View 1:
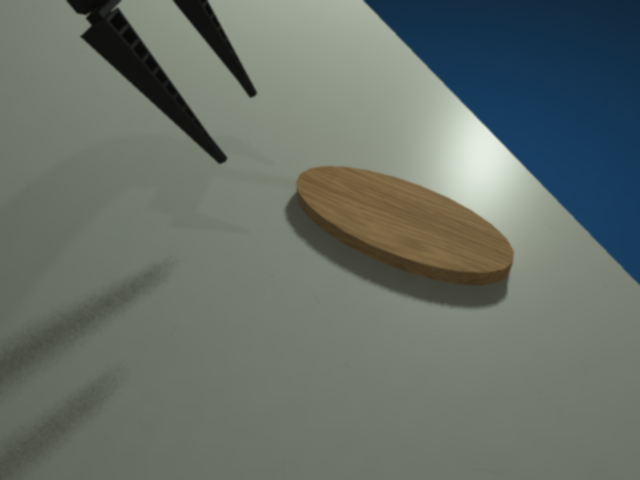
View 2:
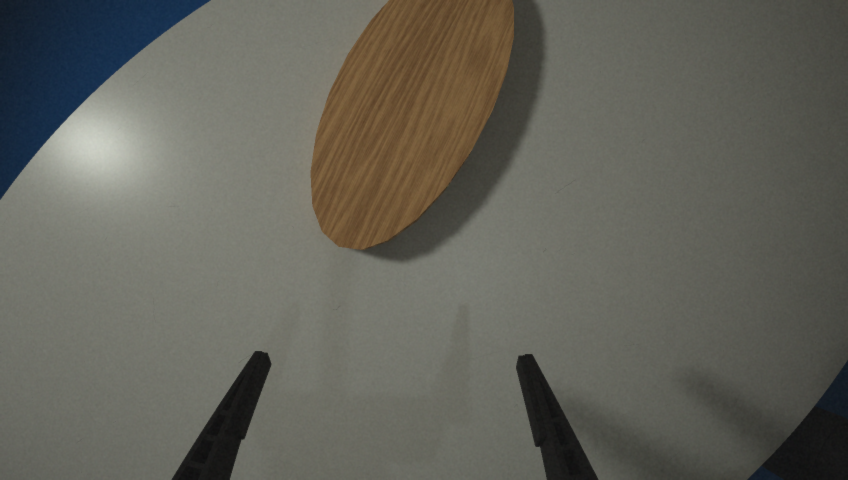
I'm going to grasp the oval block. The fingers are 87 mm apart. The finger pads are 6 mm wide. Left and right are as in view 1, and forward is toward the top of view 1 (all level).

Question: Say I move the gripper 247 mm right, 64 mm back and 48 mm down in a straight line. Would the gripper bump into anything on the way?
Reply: No.
